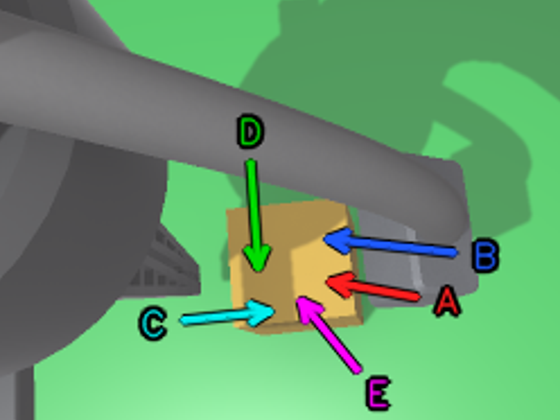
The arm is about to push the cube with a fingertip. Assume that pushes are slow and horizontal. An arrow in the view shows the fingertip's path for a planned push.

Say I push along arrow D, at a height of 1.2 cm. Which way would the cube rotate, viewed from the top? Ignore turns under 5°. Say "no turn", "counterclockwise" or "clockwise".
counterclockwise
